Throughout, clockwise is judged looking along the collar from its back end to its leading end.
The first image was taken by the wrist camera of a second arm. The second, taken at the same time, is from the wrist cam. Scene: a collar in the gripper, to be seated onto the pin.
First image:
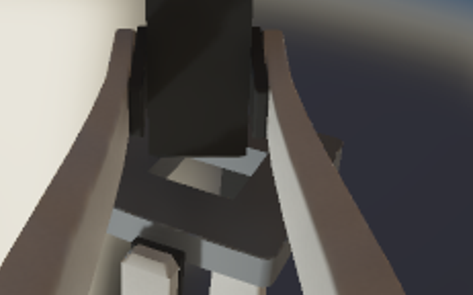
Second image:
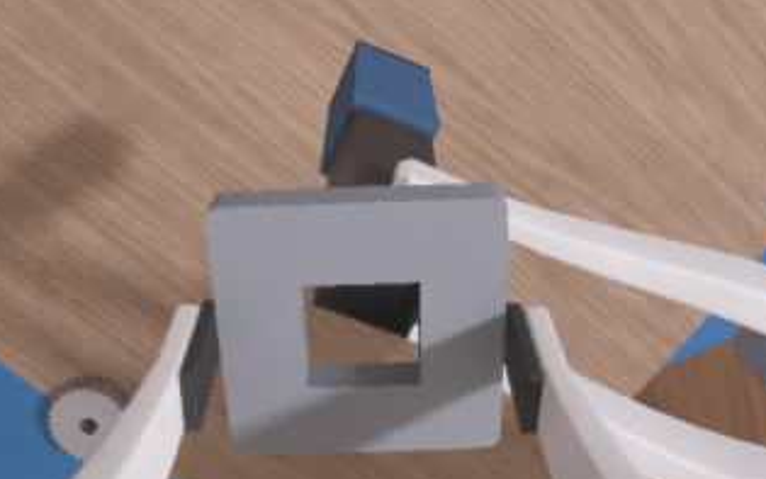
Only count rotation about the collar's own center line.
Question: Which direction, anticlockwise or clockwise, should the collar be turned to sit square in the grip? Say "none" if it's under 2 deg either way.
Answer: Clockwise

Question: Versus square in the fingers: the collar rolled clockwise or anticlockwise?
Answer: Anticlockwise
